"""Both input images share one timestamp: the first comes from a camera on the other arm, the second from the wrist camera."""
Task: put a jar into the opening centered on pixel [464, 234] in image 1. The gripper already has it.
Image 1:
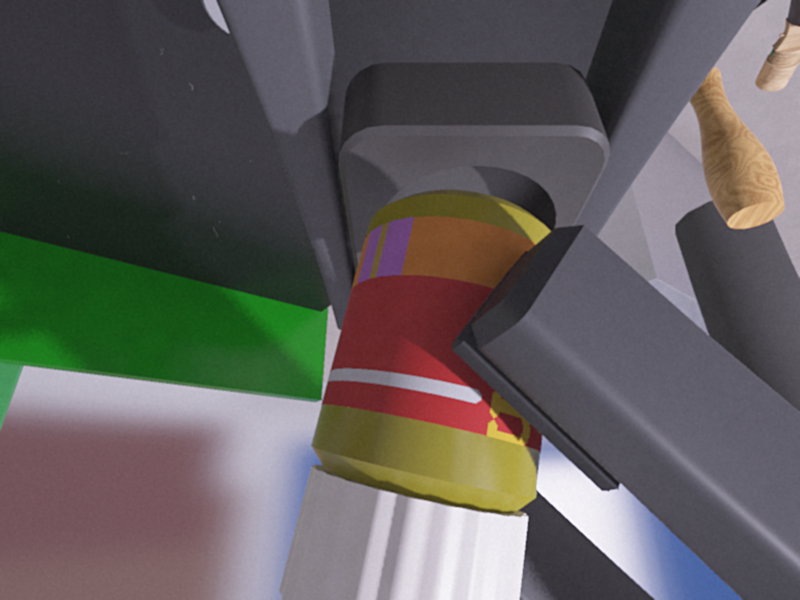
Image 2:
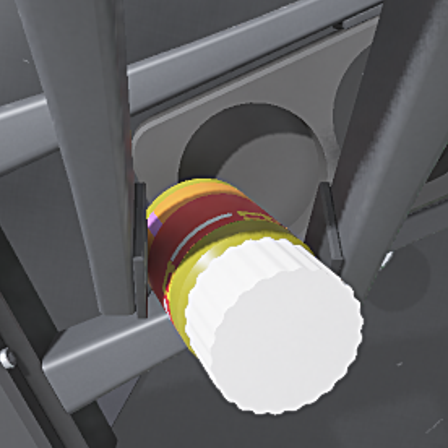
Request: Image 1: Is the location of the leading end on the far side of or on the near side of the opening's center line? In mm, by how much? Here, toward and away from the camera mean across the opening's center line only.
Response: near side, 16 mm
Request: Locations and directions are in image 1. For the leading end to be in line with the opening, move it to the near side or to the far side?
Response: far side
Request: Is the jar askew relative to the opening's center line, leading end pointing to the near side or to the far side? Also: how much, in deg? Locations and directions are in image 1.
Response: near side, 9°
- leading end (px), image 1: [463, 236]
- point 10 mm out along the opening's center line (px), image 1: [468, 280]
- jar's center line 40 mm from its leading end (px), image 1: [402, 563]
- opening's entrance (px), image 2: [252, 179]
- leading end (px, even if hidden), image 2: [195, 237]
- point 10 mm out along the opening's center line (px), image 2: [258, 188]
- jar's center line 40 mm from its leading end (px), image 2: [276, 330]
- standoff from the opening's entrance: 13 mm
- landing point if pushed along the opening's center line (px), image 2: [192, 222]
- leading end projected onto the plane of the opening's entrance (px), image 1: [456, 168]
